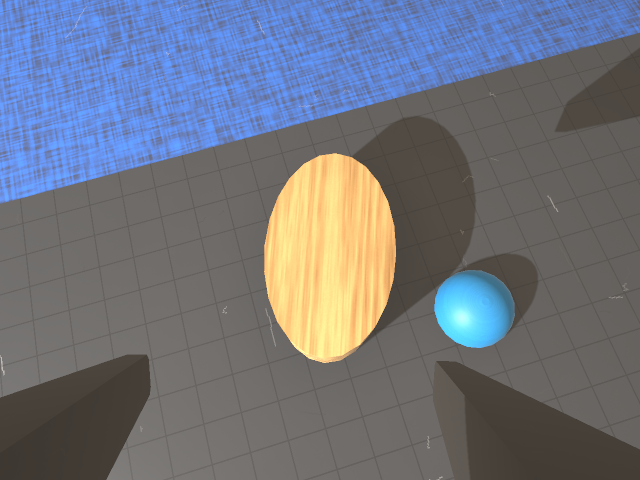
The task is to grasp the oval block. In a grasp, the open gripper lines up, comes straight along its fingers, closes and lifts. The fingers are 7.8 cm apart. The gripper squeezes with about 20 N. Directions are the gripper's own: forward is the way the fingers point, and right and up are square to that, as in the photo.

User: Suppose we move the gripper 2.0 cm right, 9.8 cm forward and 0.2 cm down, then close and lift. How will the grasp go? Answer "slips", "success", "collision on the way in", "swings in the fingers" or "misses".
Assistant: misses

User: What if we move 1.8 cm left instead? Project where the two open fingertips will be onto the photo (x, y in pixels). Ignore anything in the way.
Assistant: [84, 371] and [366, 378]

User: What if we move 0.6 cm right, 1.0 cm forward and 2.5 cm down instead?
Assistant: [185, 431] and [440, 438]

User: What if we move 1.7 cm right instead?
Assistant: [210, 374] and [495, 380]

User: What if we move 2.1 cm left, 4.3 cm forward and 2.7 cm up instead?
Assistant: [131, 242] and [351, 246]
